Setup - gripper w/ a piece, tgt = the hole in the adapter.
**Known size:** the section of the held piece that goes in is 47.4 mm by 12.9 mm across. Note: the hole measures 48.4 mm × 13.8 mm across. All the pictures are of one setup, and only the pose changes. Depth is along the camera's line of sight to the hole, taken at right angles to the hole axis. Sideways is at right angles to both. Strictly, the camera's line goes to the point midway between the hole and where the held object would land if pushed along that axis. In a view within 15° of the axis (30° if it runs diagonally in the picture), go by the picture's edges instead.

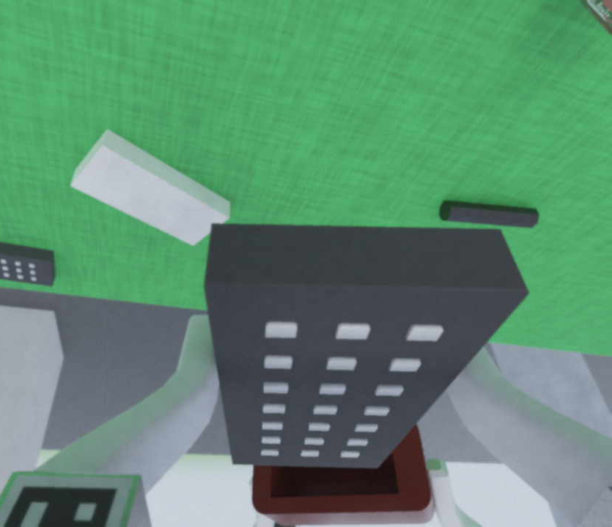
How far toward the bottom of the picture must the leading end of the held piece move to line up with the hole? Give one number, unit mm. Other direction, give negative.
2.7
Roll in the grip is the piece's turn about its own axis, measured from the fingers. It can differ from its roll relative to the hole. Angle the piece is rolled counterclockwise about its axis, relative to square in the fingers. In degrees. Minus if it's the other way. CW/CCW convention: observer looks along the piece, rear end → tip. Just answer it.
0
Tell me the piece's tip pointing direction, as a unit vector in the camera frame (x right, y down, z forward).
[-0.01, 0.63, 0.78]

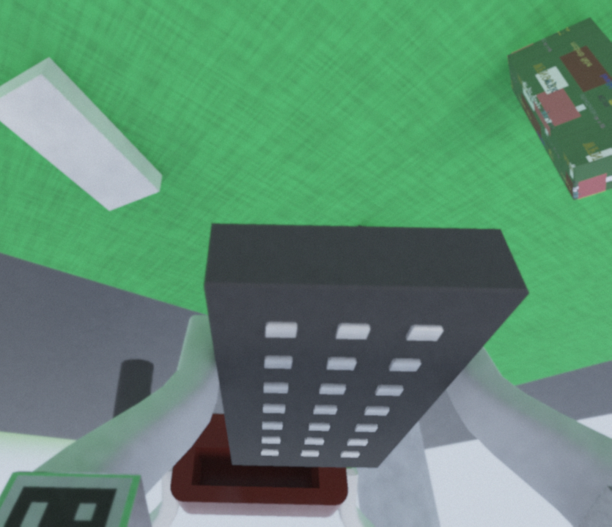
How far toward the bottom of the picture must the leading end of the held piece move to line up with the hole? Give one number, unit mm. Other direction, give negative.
0.1
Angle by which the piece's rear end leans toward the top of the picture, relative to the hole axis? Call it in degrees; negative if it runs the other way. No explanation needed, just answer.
0
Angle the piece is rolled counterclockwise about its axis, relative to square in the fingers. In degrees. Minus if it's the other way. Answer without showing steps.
0
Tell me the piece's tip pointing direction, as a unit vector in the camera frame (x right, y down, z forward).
[-0.01, 0.63, 0.78]

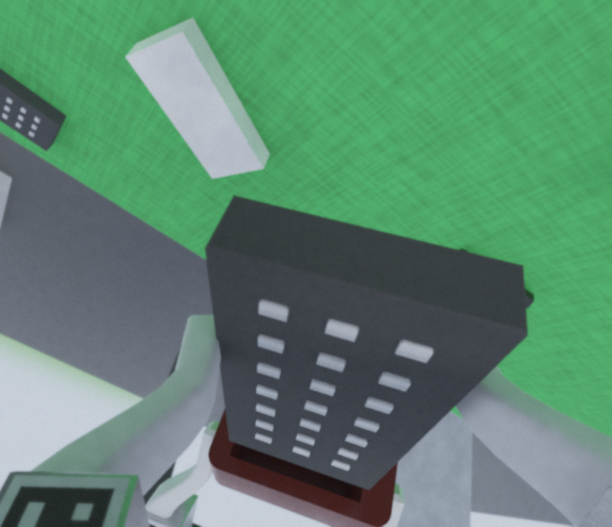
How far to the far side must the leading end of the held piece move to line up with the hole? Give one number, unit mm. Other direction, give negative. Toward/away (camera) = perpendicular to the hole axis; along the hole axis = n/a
-0.3
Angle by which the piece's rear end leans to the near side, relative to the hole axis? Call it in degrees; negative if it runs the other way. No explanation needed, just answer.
0
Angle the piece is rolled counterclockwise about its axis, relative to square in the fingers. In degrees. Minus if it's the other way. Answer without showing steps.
-17
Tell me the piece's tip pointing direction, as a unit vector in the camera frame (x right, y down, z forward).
[-0.02, 0.62, 0.78]

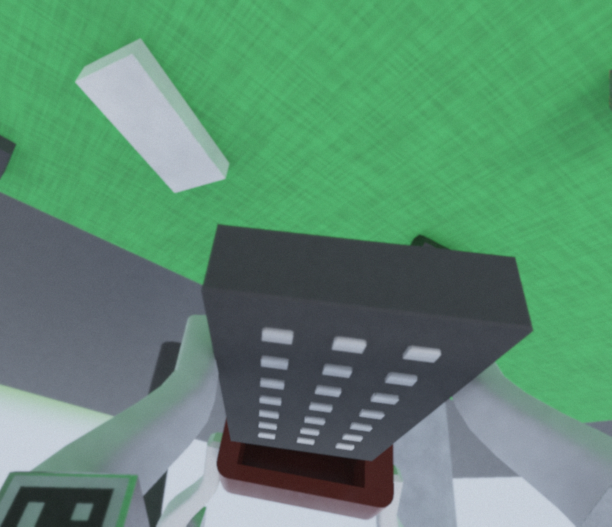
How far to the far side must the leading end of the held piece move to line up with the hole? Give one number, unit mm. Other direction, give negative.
-1.3
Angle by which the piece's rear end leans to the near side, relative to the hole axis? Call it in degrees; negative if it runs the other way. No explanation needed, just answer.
4
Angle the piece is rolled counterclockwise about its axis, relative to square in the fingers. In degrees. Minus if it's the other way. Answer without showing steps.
-6
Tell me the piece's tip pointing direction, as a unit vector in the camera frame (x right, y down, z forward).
[-0.01, 0.56, 0.83]

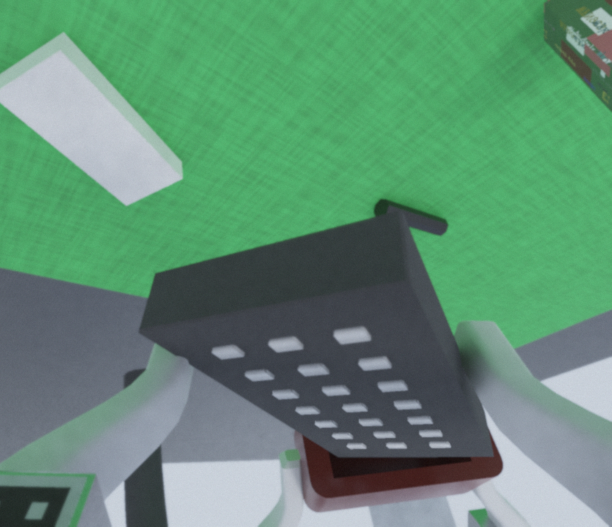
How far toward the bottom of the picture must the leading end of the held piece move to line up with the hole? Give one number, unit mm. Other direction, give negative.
0.2
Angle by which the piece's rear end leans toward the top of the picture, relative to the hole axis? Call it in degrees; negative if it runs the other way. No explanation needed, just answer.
-1
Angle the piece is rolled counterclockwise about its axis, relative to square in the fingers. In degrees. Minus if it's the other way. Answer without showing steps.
-5
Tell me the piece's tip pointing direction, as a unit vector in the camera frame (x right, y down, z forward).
[0.48, 0.53, 0.69]

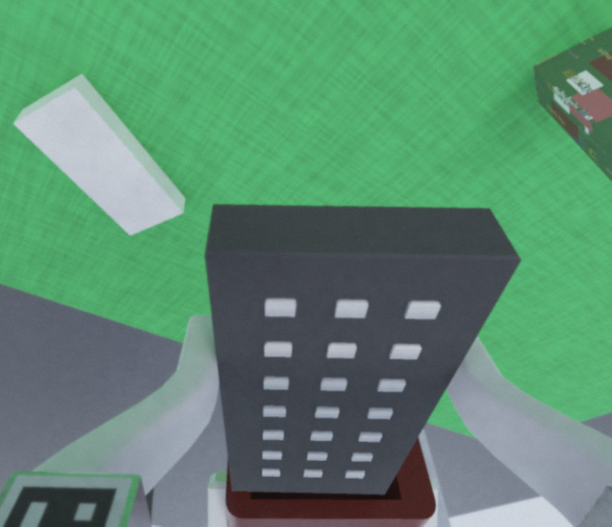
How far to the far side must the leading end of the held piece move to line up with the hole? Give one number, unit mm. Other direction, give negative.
2.1
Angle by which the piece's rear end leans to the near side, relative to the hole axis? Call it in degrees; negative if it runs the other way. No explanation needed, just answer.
0
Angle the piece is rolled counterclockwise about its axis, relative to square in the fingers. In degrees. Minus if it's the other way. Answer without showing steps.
0
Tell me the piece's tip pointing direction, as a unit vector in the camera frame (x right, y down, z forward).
[0.00, 0.72, 0.69]

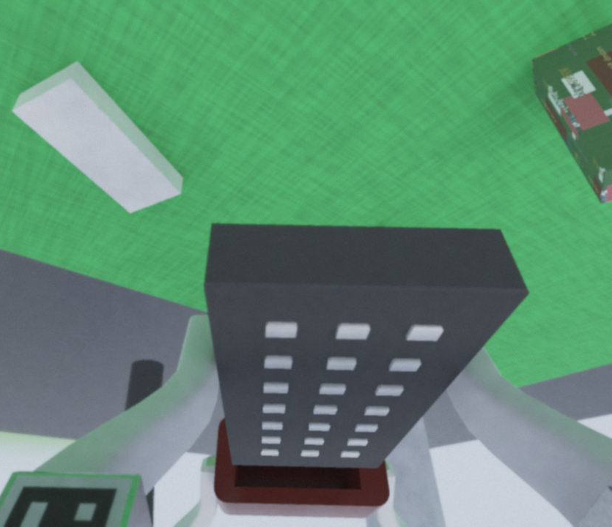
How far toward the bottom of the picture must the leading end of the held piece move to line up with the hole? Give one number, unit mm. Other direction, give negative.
0.0
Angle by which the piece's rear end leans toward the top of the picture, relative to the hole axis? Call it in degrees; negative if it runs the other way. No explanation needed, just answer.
0
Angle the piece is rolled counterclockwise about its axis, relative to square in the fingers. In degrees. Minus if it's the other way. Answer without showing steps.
0
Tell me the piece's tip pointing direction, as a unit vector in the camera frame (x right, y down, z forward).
[-0.01, 0.63, 0.78]

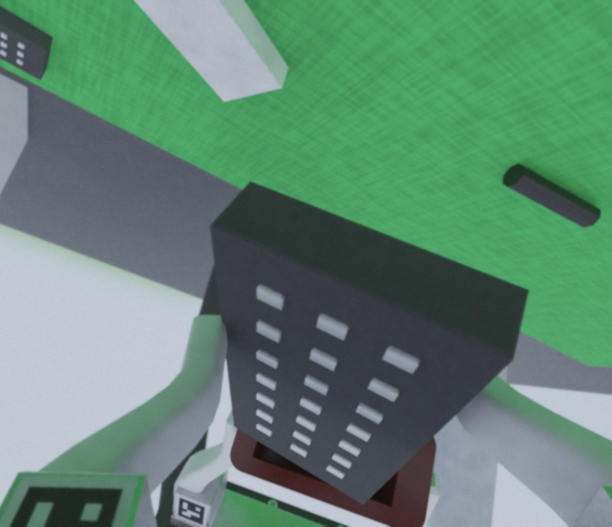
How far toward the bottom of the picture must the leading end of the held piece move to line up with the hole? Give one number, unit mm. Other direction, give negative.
4.3
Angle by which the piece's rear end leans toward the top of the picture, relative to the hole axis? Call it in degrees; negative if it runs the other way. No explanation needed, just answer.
14
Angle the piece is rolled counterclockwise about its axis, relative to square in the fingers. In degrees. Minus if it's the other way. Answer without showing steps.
-29
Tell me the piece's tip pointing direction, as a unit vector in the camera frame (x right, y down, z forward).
[-0.01, 0.63, 0.78]
